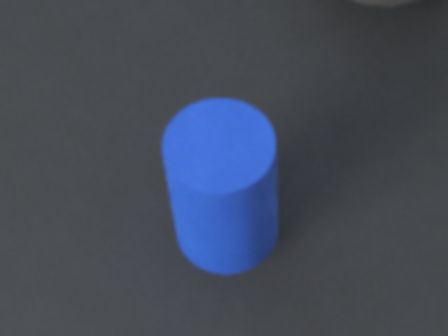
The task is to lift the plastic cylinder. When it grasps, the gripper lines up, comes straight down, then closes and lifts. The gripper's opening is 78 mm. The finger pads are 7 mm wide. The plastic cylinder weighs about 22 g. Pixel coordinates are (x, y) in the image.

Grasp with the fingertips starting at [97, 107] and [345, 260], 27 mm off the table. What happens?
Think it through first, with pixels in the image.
Way in: clear.
The fingers overlap it by 14 mm from their tips.
Width at the pads: 27 mm
Once gripped, the pads press on it head-on.
Weight: about 22 g
Center of mass: [223, 189], 2 mm horizontally from the middle of where it's gripped
The pads can hold that.
Answer: It's held firmly, and lifts cleanly.
